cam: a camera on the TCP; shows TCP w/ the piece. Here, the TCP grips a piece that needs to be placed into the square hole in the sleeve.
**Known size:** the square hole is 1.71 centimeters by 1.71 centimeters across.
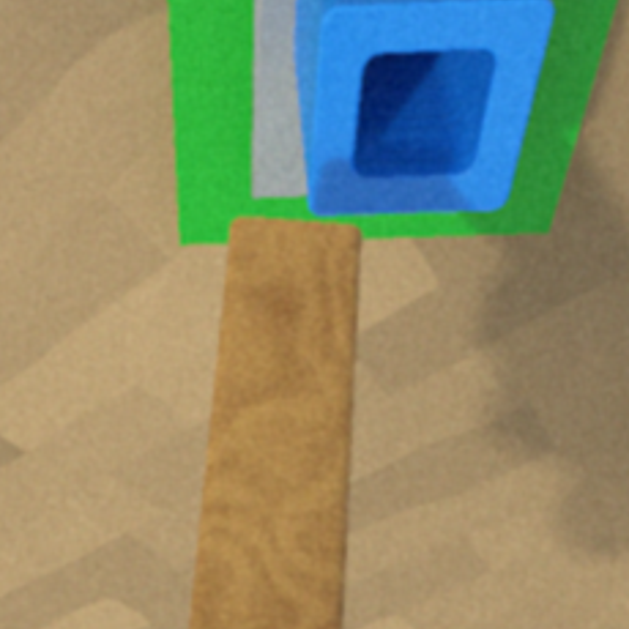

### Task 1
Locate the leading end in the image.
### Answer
(291, 269)
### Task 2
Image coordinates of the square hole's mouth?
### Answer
(421, 118)
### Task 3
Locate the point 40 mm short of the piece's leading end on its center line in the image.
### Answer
(269, 549)
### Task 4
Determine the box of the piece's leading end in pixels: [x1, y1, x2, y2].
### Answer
[226, 215, 364, 318]
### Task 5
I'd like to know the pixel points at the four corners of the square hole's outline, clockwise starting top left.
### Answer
(364, 55), (500, 49), (473, 176), (350, 180)
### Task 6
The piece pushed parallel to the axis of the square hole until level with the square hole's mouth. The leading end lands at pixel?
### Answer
(281, 154)
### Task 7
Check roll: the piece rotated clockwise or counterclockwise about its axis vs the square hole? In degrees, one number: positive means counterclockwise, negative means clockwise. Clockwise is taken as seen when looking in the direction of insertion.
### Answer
-3
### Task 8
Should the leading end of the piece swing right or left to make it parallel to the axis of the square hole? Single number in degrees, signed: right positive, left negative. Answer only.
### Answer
-8
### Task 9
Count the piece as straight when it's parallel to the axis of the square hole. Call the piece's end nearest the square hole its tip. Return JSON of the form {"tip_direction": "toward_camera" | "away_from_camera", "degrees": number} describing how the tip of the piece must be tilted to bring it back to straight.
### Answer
{"tip_direction": "away_from_camera", "degrees": 8}
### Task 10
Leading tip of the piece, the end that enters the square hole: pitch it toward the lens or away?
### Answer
Away
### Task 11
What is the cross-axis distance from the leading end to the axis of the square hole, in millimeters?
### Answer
19 mm
